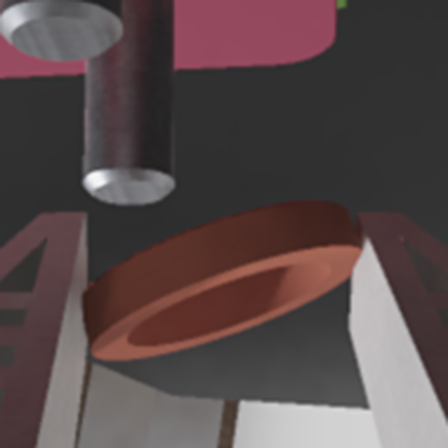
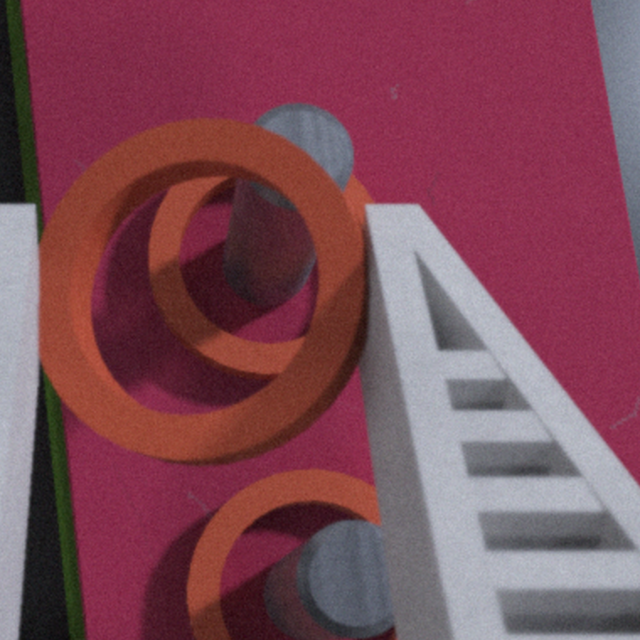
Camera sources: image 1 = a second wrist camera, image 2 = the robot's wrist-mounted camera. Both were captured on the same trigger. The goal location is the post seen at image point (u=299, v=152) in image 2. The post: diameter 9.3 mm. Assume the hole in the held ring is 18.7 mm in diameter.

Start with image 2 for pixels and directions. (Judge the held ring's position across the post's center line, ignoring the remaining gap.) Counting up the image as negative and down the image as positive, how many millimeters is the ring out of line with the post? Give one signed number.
+15 mm
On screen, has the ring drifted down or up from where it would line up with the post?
Down
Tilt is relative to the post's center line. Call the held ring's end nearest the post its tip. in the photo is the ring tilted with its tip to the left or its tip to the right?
right
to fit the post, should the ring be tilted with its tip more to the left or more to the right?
left
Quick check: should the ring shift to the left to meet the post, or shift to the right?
It should shift to the right.
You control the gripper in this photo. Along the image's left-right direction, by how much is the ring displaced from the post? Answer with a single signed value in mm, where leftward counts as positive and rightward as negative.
+8 mm
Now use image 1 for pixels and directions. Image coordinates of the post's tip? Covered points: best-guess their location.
(129, 192)
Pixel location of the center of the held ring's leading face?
(212, 261)
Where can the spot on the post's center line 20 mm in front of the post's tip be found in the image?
(126, 388)
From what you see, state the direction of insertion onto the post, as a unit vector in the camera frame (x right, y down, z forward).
[0.00, -0.95, 0.31]
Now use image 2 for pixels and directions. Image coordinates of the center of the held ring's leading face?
(208, 298)
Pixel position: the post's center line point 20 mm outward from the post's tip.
(324, 66)
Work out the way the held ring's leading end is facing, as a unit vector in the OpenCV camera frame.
[0.32, 0.19, 0.93]
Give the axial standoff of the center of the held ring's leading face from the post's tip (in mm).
11 mm
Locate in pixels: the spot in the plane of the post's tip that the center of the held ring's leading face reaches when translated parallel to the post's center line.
(203, 328)
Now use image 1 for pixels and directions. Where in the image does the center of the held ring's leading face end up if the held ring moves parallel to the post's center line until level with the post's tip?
(211, 138)
